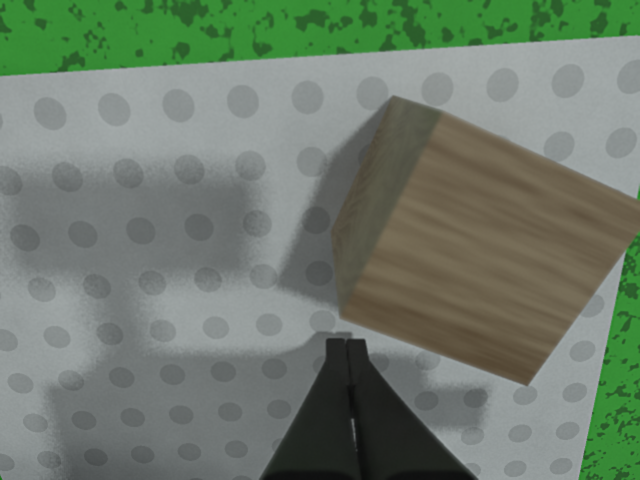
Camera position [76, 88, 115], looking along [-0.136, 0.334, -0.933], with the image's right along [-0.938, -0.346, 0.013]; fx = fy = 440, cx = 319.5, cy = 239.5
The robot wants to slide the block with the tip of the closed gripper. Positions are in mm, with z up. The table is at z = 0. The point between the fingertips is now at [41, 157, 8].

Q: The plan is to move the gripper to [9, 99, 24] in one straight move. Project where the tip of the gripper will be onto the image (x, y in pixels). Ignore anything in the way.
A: [577, 232]

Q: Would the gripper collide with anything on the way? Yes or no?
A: Yes
